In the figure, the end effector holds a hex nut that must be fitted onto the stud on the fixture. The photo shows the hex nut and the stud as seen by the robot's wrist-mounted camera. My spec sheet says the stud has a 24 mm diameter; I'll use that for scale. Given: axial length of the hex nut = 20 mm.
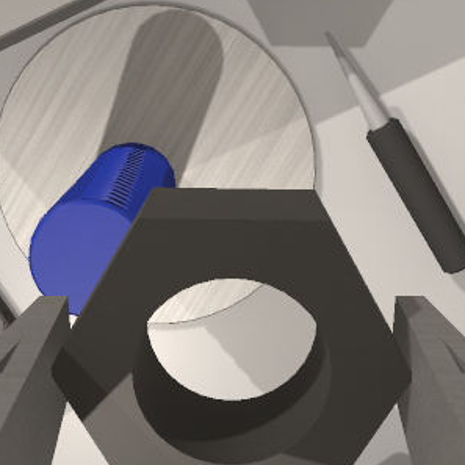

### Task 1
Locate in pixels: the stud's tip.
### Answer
(89, 261)
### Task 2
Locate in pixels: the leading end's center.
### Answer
(231, 321)
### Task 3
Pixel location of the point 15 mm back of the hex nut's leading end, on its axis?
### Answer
(231, 358)
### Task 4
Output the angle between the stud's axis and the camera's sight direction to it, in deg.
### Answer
17
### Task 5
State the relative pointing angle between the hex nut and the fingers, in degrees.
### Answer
9
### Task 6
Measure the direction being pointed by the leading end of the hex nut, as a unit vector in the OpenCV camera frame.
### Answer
[0.00, -0.26, 0.97]
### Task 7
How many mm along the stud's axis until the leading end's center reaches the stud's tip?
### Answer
42.9 mm
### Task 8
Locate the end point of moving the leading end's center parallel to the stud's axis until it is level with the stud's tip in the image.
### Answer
(231, 248)
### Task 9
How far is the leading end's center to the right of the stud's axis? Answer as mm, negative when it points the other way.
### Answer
+24.8
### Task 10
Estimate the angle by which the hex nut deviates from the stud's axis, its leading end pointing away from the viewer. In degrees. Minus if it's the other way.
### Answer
0
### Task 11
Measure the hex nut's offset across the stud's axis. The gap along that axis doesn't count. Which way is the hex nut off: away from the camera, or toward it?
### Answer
toward
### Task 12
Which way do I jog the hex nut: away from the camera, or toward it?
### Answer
away
